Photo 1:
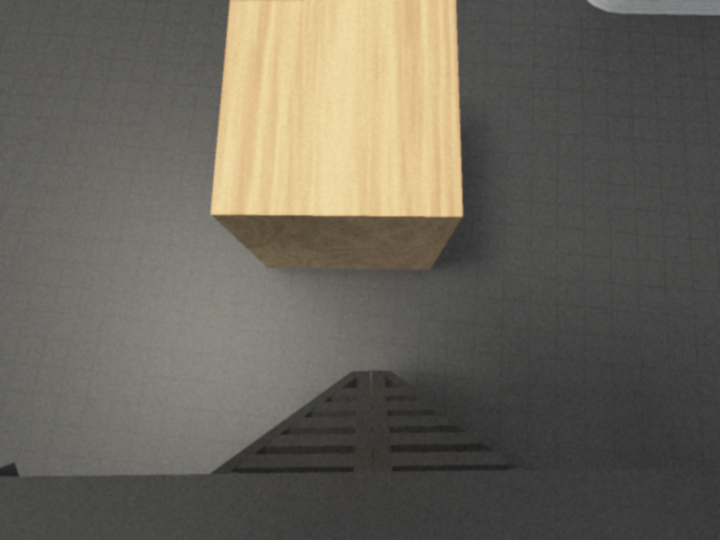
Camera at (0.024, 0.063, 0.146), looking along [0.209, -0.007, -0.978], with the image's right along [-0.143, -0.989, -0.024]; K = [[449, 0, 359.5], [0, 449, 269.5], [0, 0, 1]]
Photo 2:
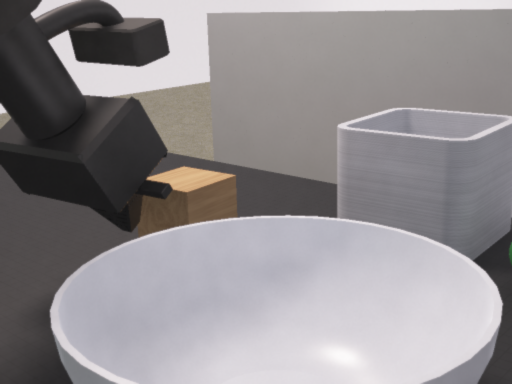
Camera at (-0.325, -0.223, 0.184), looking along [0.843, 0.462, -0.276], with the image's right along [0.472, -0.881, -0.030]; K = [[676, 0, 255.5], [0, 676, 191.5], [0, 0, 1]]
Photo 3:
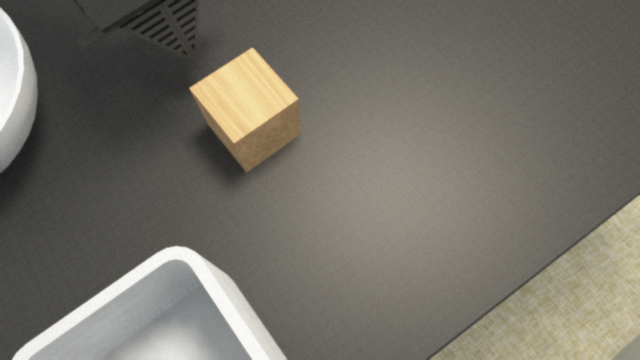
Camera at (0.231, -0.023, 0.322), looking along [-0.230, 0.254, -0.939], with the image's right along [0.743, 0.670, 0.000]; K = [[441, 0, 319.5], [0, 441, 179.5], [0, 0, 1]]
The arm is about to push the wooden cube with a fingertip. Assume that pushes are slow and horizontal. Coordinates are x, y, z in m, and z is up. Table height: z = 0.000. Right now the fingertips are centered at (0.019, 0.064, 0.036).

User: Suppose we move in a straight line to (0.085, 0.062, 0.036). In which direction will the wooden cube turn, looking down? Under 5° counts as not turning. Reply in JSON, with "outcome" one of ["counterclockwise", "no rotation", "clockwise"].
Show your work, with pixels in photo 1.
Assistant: The push goes from (371, 389) to (341, 135).
In photo 1, it goes mostly up.
The center of mass is at (345, 156). Projected to the push's height, it's at (343, 140).
The push's line passes through the center of mass.
Pushing up, through the center of mass, slides it with almost no turn.
Answer: {"outcome": "no rotation"}

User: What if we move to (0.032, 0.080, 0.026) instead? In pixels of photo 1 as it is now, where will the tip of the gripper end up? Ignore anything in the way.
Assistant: (304, 346)
